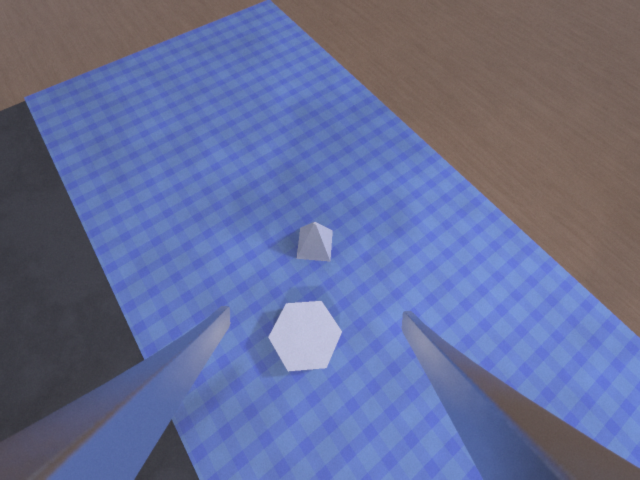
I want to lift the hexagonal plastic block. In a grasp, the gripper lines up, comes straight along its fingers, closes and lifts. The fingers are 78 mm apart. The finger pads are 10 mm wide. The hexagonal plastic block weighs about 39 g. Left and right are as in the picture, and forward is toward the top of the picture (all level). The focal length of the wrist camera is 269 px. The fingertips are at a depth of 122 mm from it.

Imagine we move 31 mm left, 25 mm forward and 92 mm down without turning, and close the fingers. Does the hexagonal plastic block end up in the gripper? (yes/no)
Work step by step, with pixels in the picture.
Open fingertips: (228, 295) and (325, 298)
Their height above the table: 11 mm
Way in: a finger hits the hexagonal plastic block at (328, 311).
Answer: no
